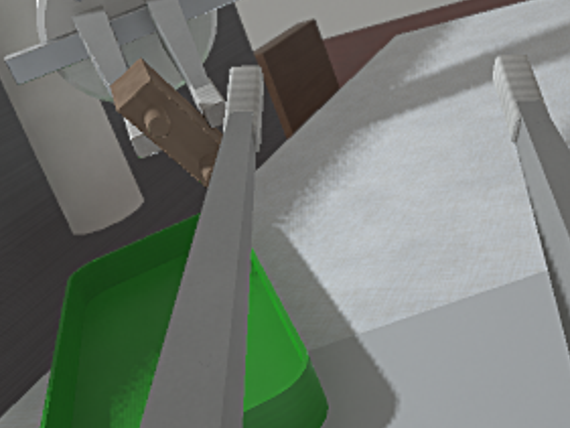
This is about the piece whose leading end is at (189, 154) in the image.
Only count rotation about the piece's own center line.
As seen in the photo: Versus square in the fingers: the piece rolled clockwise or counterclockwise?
Counterclockwise
